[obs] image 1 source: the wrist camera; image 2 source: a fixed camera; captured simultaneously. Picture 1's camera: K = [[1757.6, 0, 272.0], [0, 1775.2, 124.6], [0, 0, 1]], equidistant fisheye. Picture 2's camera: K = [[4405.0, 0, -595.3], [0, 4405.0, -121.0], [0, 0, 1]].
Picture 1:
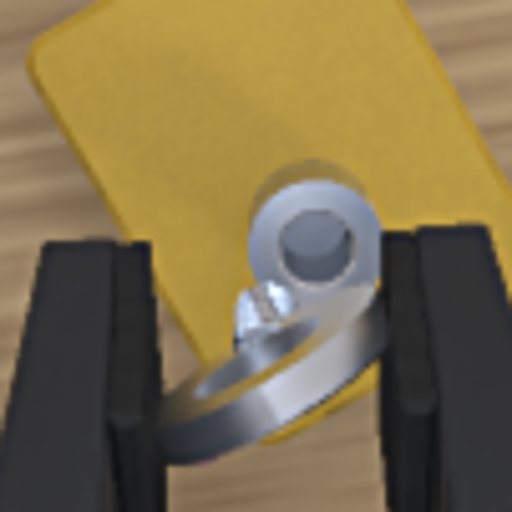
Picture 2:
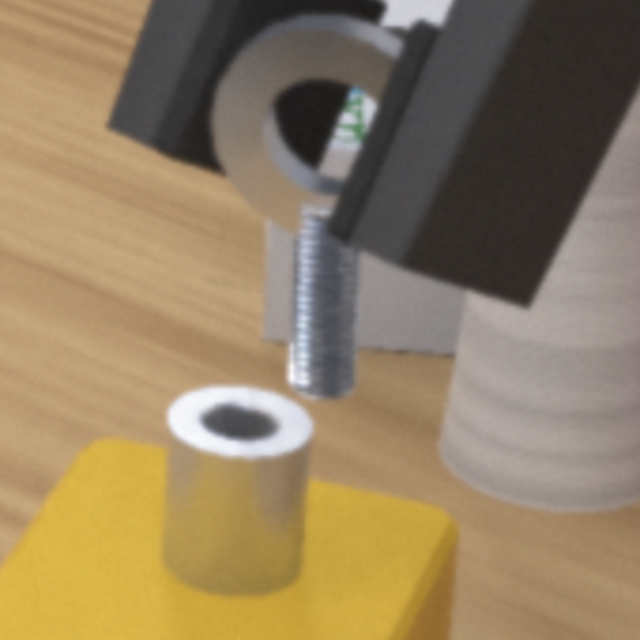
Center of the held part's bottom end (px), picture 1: [266, 314]
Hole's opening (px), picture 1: [317, 249]
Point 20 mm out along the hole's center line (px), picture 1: [328, 305]
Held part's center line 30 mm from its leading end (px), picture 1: [271, 405]
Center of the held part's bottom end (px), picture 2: [322, 386]
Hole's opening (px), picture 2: [240, 421]
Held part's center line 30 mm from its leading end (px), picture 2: [336, 29]
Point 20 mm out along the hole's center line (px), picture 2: [256, 185]
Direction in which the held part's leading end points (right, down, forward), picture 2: [0.05, 0.92, 0.40]
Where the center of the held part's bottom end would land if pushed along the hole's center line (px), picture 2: [319, 426]
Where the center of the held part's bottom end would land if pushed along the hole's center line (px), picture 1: [266, 305]
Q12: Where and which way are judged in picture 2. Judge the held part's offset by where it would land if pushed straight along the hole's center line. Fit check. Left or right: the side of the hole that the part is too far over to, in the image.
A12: Right
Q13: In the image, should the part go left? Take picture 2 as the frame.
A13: Yes
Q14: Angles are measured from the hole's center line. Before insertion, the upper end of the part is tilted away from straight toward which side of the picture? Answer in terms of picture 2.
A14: Left
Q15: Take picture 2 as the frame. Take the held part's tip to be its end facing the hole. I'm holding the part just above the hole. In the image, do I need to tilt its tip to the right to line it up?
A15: No
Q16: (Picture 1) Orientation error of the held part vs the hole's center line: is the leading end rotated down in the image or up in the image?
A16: Down
